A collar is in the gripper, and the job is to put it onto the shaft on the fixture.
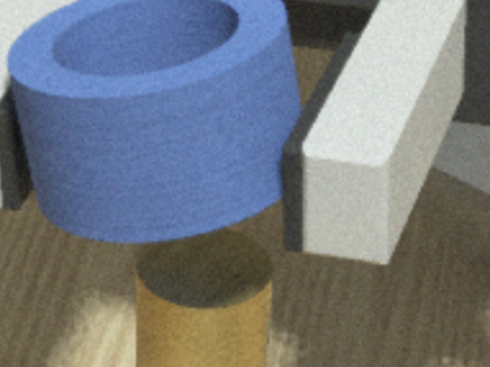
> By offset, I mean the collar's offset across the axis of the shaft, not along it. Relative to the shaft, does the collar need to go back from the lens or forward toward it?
Back from the lens, 1.8 mm.
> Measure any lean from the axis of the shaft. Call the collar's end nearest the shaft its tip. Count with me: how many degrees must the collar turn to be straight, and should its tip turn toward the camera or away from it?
8 degrees, away from the camera.
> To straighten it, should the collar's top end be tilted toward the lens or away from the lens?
Toward the lens, 8 degrees.
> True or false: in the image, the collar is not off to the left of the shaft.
False
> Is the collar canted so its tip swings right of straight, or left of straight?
Right
